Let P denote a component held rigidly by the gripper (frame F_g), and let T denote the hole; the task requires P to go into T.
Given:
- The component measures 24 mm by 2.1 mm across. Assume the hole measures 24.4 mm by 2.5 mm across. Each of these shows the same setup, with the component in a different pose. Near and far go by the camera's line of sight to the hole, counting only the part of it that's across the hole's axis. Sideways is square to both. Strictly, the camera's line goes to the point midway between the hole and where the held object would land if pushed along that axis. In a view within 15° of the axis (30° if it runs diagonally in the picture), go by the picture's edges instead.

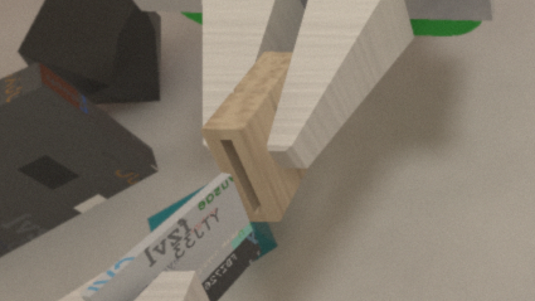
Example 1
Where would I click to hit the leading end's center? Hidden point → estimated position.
x=243, y=214

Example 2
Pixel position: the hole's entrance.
x=243, y=178

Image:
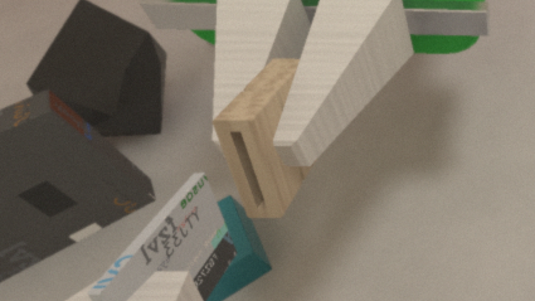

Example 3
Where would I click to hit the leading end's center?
x=217, y=214

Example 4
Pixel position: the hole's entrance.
x=249, y=171

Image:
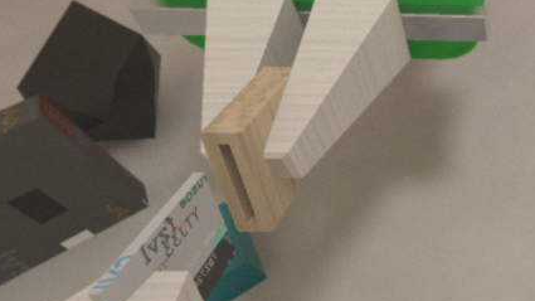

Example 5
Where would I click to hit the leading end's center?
x=216, y=214

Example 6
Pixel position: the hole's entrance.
x=238, y=185

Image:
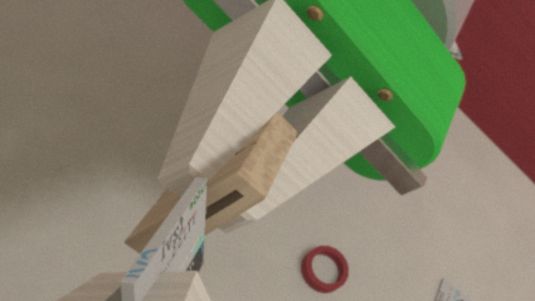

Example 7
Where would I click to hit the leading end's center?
x=199, y=221

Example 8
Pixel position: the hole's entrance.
x=195, y=219
